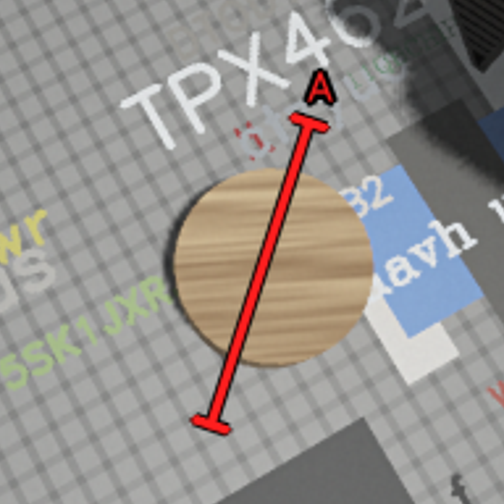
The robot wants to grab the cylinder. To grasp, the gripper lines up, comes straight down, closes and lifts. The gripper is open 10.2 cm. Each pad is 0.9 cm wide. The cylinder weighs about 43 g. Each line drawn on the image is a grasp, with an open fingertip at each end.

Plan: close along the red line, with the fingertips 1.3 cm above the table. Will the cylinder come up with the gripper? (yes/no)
yes
